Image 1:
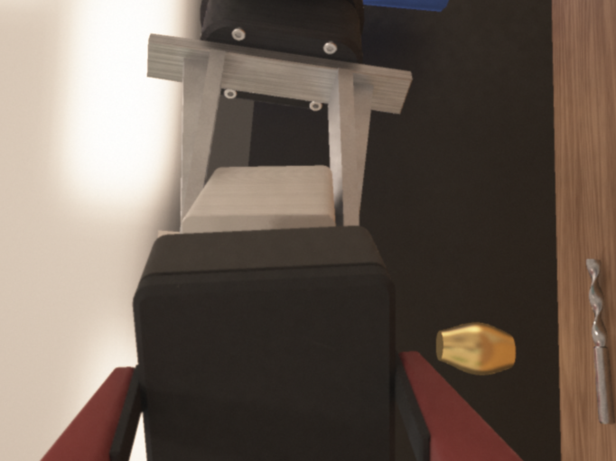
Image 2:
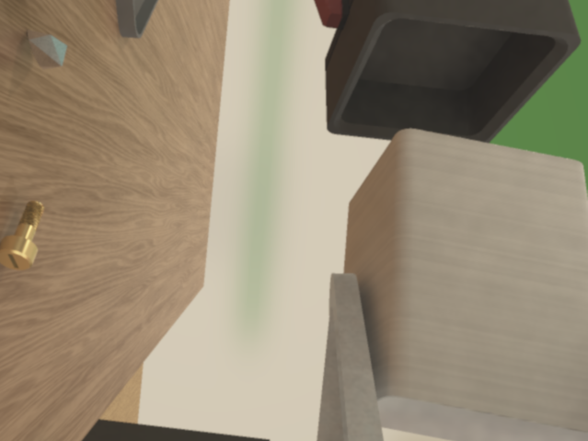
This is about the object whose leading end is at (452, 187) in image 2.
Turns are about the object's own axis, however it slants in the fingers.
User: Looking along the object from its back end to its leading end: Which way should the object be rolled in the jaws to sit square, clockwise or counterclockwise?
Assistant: counterclockwise
